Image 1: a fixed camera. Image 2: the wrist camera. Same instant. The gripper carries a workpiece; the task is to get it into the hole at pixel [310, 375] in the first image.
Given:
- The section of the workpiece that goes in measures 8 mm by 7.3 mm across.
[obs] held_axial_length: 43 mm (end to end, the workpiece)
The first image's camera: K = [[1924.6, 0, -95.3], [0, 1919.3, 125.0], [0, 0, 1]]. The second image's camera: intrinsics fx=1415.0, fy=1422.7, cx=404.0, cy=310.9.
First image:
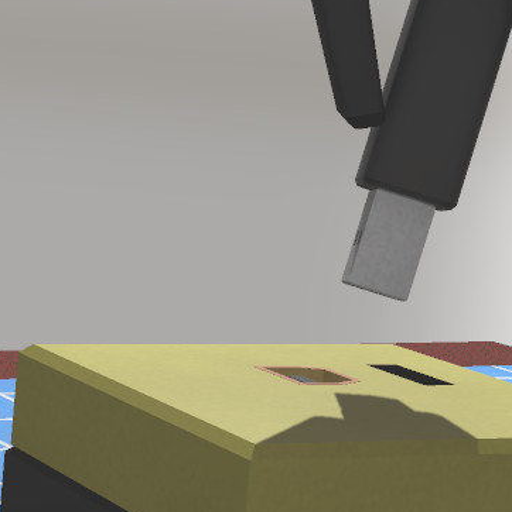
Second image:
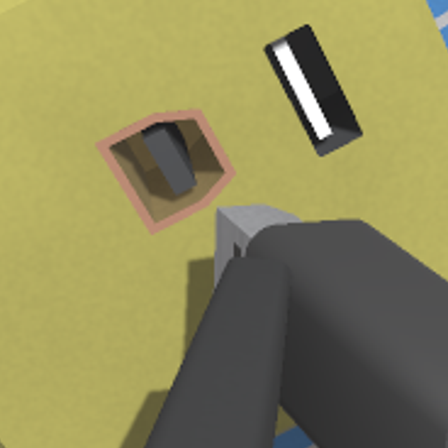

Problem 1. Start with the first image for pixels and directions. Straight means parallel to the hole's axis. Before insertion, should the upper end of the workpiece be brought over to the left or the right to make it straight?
left
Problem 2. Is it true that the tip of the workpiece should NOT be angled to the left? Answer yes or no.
yes
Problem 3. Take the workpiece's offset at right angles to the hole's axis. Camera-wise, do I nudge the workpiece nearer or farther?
farther
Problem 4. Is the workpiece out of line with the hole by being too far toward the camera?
Yes
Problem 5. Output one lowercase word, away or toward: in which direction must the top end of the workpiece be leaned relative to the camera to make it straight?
toward
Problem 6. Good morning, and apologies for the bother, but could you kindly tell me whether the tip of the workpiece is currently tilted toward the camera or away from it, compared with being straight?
Toward
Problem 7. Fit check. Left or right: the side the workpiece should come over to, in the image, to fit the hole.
Left
